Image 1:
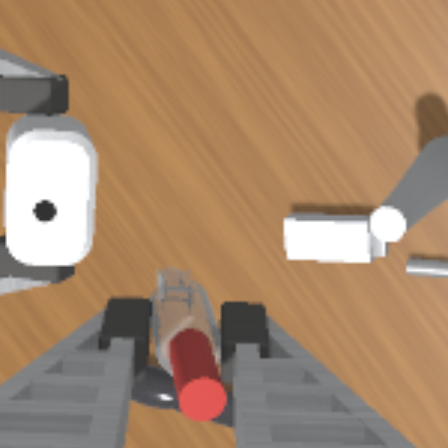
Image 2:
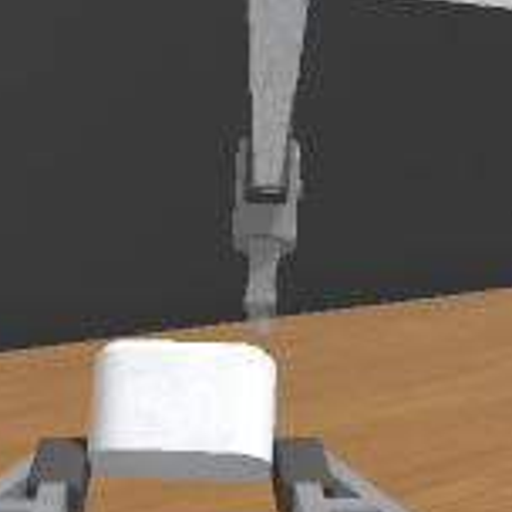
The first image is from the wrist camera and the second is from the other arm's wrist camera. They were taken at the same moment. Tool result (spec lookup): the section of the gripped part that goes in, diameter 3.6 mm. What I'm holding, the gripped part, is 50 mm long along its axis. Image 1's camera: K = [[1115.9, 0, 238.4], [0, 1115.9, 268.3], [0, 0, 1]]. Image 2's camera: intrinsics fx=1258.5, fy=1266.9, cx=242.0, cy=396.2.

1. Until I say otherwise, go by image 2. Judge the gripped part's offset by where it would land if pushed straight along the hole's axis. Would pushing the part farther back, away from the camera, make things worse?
Yes
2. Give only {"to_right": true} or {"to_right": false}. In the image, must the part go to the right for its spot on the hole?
{"to_right": false}
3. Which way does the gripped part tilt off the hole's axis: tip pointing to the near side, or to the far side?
far side
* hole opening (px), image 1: (45, 211)
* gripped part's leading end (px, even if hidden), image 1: (170, 274)
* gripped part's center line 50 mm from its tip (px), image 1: (202, 398)
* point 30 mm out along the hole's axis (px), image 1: (55, 265)
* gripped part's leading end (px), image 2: (259, 335)
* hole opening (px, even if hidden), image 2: (199, 354)
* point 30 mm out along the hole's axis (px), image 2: (211, 165)
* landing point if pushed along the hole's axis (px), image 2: (256, 403)
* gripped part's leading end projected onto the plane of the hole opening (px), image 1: (161, 254)
